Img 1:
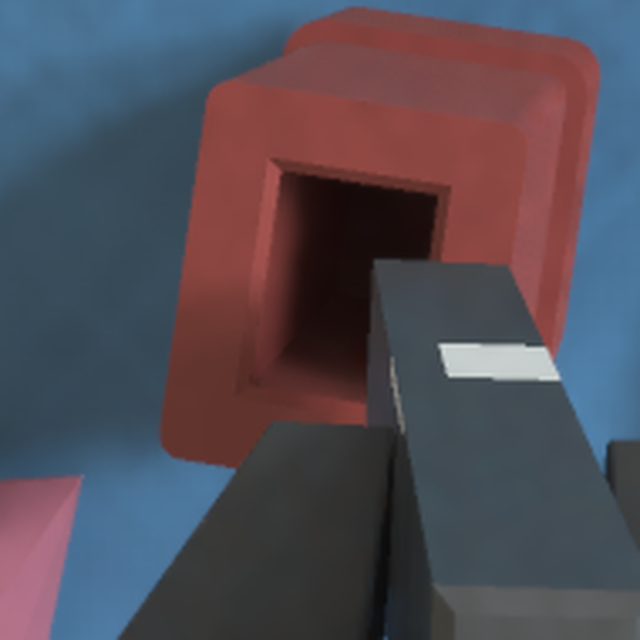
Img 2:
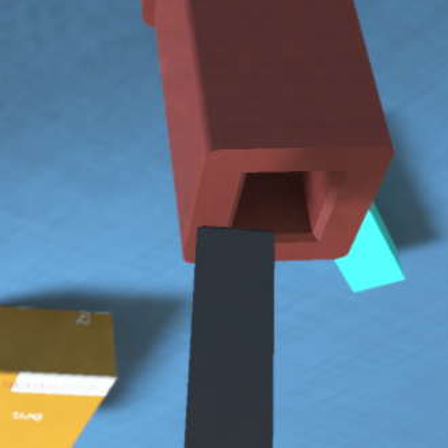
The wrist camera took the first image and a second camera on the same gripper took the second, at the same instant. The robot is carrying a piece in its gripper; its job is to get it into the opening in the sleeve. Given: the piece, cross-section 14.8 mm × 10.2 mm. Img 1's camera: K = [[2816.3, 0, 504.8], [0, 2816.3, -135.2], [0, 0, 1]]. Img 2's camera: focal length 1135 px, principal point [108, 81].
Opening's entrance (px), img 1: [342, 292]
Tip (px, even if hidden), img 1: [435, 356]
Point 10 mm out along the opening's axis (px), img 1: [323, 312]
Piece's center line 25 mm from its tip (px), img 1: [455, 433]
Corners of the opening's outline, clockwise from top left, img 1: [278, 171], [437, 196], [406, 413], [248, 387]
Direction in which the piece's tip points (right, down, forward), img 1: [-0.08, -0.03, 1.00]
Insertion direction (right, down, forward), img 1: [0.08, 0.00, 1.00]
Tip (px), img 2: [232, 252]
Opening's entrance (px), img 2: [282, 208]
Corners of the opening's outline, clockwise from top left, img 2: [248, 176], [339, 174], [313, 238], [229, 241]
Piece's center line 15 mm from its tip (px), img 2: [229, 353]
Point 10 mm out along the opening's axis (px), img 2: [294, 270]
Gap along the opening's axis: 8.2 mm
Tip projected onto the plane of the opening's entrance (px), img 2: [225, 201]
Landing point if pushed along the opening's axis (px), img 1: [446, 337]

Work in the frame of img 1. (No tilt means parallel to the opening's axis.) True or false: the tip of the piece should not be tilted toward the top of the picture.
True

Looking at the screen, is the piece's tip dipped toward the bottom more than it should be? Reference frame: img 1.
No

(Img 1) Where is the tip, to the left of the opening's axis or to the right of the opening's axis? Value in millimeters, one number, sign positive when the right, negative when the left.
+8.3

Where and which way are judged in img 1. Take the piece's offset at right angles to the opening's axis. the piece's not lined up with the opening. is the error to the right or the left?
to the right

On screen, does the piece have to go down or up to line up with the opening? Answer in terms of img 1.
Up

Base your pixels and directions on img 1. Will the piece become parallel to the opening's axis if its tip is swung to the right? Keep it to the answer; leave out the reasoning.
Yes

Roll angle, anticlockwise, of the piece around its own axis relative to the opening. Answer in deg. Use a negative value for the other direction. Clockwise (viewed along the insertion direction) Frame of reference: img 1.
+5

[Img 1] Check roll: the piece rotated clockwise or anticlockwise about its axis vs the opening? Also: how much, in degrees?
5° anticlockwise
